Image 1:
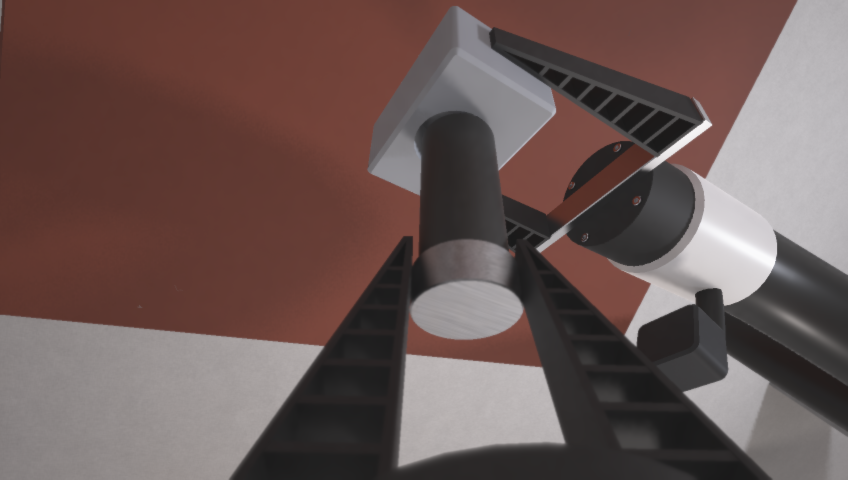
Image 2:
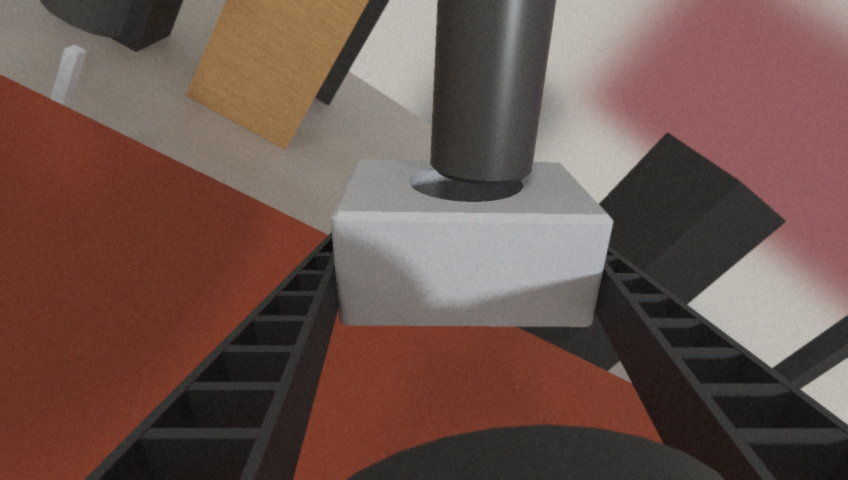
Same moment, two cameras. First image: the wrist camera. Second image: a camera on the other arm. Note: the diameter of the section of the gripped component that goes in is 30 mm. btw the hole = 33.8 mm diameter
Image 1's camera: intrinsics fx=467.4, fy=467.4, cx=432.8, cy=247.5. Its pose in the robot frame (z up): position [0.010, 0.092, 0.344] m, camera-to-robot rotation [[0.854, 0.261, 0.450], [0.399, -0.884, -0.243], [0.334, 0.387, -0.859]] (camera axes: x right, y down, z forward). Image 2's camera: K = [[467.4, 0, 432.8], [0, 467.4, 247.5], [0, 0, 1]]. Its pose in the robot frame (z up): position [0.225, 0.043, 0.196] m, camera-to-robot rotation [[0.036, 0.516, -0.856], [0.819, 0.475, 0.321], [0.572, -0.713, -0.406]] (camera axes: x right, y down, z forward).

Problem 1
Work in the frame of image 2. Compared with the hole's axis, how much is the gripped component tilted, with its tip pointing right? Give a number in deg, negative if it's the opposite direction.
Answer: -1
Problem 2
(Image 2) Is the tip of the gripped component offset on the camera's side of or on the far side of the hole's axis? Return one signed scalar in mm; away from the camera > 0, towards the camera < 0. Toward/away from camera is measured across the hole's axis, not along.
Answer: 1
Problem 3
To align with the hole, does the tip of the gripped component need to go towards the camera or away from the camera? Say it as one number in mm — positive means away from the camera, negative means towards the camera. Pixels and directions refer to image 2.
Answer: -1
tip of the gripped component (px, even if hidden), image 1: (457, 141)
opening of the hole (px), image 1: (453, 144)
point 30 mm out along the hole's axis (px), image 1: (455, 195)
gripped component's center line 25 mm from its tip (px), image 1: (459, 183)
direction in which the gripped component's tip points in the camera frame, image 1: [0.00, -0.77, 0.64]
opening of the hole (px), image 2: (465, 181)
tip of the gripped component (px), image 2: (480, 170)
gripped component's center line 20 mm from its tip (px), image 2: (486, 101)
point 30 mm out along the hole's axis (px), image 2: (471, 75)
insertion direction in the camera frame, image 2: [-0.02, 0.90, 0.44]
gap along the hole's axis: 3 mm
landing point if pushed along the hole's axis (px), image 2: (479, 181)
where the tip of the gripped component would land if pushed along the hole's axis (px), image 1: (457, 136)
